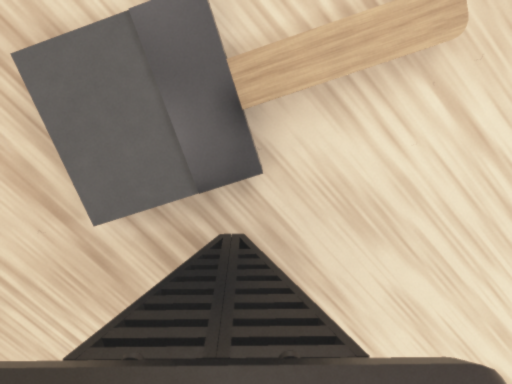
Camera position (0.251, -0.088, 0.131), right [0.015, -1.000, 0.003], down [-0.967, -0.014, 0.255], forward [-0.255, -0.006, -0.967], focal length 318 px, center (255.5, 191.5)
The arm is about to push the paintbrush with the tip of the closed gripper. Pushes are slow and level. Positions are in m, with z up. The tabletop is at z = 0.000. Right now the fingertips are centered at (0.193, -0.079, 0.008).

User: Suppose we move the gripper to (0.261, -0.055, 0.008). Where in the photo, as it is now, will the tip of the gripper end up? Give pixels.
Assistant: (164, 78)

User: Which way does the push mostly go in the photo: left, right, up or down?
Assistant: up

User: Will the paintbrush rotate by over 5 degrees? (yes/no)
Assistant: yes

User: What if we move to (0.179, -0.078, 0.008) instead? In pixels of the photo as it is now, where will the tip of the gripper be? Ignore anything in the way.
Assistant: (229, 280)
